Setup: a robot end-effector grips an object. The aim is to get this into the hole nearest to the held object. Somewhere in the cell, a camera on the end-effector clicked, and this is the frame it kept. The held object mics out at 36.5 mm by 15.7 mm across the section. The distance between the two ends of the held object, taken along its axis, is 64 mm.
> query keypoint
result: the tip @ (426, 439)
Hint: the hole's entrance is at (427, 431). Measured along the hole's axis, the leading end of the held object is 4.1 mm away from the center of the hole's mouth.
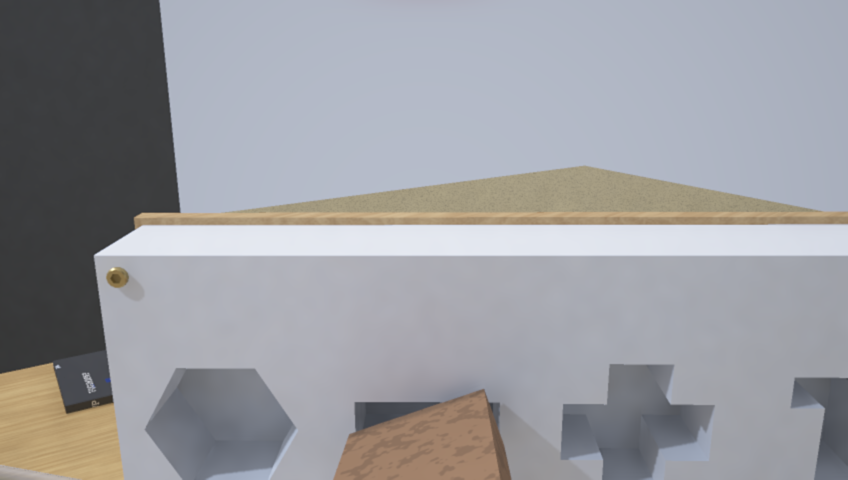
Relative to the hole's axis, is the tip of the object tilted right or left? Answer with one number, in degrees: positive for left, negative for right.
0
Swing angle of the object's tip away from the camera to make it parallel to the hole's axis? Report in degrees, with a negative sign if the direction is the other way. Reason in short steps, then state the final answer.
If it were straight, the object would be seen about 31° from end-on
It's seen about 21° from end-on
Its tail end leans 31 - 21 = 10° closer to the camera, so its tip points farther from the camera
Answer: -10
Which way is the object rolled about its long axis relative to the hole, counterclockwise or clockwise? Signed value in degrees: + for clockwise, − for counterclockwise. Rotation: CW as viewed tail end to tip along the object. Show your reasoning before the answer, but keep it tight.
Across its tip, its midline runs from (359, 461) to (494, 417)
Matched to the hole, that would run from (355, 439) to (498, 440)
So it's rolled about 19° counterclockwise
Answer: -19
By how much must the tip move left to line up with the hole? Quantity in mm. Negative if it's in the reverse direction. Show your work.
Tip at (426, 439), hole at (427, 431)
Gap along the axis ≈ 4.1 mm
Pushed straight in, it lands at (426, 431)
Its miss has a component of 0.3 px left
Scale that way ≈ 3.83 px/mm
Offset = 0.3 / 3.83 = 0.1 mm
Answer: -0.1
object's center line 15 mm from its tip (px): (425, 463)
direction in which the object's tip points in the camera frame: [0.03, -0.10, 0.99]
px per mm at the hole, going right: 3.8
